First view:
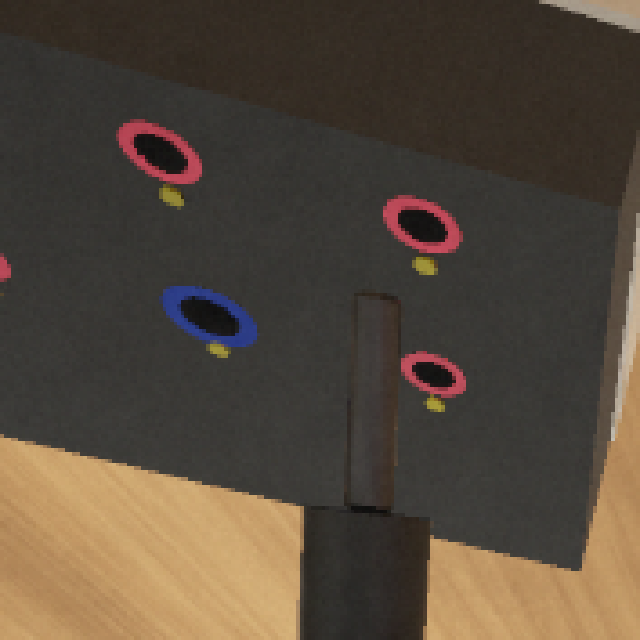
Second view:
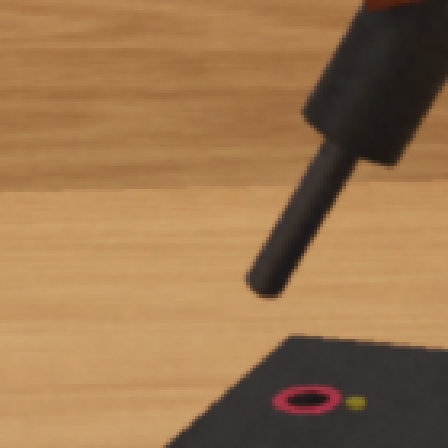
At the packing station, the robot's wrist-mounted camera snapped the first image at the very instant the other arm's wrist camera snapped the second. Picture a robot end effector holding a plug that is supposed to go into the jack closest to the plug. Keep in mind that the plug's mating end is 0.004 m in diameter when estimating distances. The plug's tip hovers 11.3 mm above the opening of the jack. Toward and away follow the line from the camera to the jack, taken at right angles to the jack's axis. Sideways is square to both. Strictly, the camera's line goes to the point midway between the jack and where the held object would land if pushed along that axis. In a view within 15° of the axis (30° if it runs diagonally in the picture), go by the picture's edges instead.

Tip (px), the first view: (378, 294)
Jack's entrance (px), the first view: (422, 225)
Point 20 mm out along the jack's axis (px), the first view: (366, 411)
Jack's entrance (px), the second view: (307, 399)
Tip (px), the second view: (260, 291)
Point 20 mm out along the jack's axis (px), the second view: (298, 205)
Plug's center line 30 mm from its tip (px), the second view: (412, 27)
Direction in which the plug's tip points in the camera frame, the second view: [-0.49, 0.83, 0.27]
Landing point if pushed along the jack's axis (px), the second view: (265, 398)
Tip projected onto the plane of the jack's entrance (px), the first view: (410, 189)
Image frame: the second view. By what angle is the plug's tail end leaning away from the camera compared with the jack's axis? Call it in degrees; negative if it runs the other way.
-7
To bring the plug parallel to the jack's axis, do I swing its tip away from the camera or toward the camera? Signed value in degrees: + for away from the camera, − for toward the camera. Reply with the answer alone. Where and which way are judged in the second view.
-7
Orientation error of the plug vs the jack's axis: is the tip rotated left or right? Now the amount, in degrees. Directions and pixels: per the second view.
Left, 31 deg
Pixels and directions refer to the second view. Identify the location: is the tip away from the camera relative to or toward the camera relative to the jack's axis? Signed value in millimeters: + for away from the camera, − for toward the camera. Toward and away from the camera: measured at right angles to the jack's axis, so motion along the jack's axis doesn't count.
0.9
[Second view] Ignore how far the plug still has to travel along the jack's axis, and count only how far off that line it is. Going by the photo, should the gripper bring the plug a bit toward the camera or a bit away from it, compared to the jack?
A bit toward the camera, 0.9 mm.
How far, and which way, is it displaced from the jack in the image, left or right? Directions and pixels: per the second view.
4.1 mm left
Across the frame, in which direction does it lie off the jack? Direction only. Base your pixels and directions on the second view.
left
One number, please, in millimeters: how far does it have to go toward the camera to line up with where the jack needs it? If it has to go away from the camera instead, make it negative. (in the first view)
-3.8 mm
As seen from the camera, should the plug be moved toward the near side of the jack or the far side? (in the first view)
far
